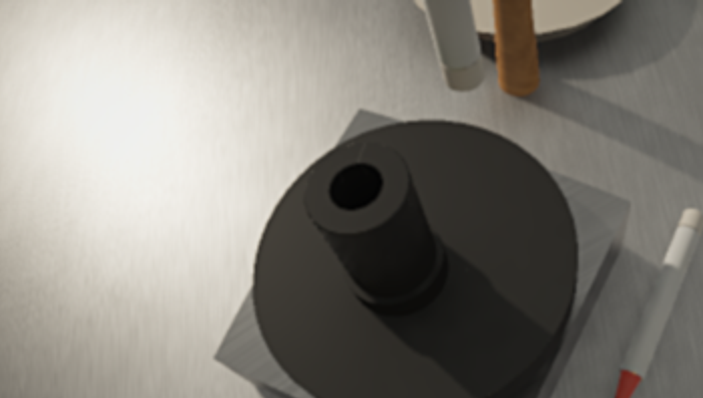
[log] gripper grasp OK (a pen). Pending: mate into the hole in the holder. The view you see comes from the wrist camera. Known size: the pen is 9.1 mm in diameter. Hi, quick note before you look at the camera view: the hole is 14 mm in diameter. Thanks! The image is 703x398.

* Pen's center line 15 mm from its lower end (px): (455, 35)
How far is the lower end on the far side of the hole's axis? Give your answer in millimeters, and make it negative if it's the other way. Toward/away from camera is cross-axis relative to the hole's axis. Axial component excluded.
+3.9
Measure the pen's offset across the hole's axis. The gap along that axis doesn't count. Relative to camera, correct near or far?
Near
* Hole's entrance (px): (355, 186)
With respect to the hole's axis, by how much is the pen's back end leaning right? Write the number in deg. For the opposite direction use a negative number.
-1
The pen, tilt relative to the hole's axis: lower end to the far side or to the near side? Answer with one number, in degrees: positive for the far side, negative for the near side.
-1
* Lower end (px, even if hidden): (465, 79)
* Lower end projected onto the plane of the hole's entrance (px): (475, 132)
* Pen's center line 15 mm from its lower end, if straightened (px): (456, 36)
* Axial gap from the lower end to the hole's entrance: 21.5 mm
